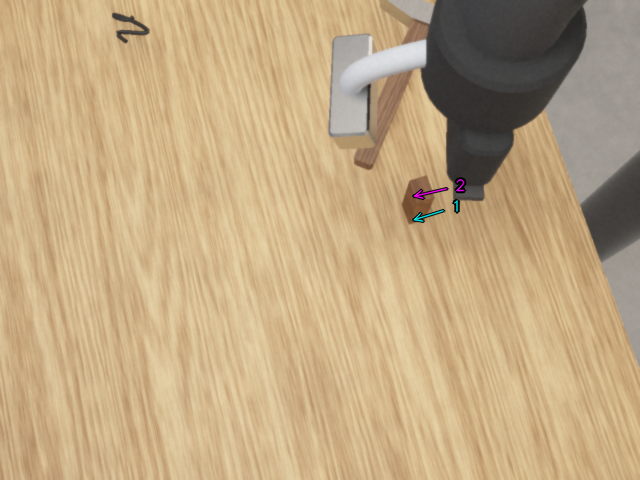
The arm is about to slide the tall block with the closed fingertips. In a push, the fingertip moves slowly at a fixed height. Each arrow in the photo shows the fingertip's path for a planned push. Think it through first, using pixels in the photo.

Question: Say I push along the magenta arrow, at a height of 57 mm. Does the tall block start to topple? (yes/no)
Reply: Center of mass: (417, 201)
Path: (446, 188) to (414, 196)
The push is 57 mm up, and the edge of the base is 9 mm past the center of mass.
Tipping takes table friction over about 0.2, and most tables have more.
Answer: yes
